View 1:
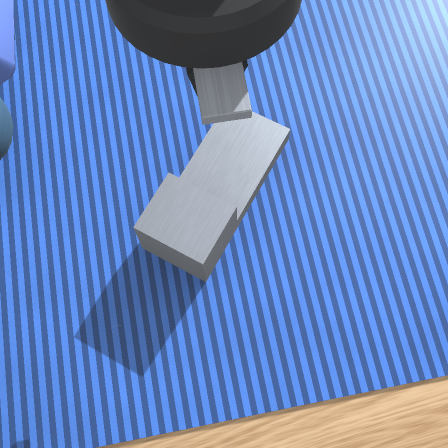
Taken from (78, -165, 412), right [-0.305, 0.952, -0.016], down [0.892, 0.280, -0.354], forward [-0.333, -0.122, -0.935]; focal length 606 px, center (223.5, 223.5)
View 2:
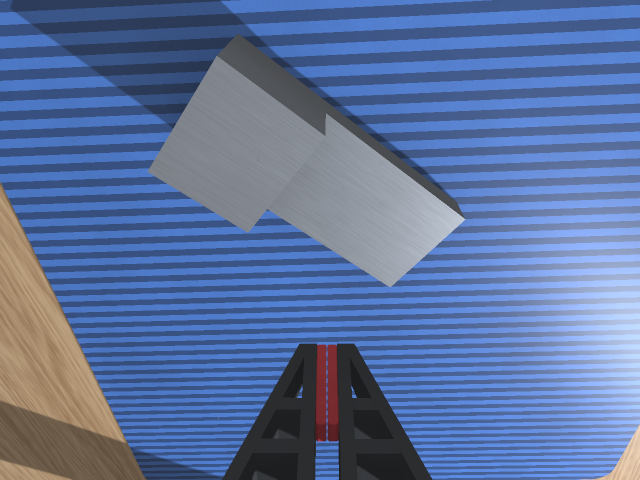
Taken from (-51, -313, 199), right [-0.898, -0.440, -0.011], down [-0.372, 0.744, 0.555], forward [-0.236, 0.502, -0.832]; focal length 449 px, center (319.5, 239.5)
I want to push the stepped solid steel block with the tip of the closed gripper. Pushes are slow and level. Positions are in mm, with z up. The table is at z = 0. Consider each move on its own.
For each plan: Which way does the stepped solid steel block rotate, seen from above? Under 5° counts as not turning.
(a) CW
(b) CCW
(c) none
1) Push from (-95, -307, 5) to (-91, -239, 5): a
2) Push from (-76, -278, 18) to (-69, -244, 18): b
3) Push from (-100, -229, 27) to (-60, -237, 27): c
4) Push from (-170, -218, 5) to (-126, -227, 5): c
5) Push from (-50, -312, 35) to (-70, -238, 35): b
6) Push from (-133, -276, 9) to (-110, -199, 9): a
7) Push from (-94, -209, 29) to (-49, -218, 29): a
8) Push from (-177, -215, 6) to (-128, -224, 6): c
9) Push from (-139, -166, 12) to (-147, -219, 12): b
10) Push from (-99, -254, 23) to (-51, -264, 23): b
